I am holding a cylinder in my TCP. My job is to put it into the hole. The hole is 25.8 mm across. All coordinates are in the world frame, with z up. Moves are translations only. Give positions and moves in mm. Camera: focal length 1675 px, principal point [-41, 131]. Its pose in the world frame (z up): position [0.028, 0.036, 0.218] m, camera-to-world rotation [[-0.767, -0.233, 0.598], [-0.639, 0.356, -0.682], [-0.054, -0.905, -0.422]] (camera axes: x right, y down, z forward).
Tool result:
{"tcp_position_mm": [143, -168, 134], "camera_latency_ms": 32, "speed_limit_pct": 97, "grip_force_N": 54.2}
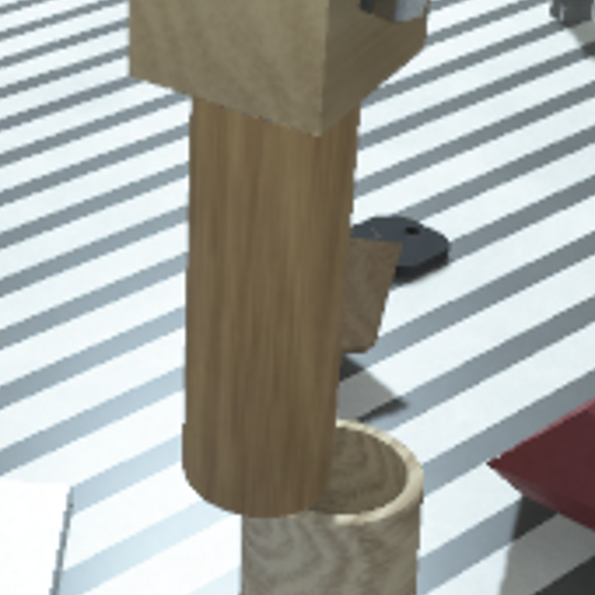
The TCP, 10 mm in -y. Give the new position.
[143, -178, 134]
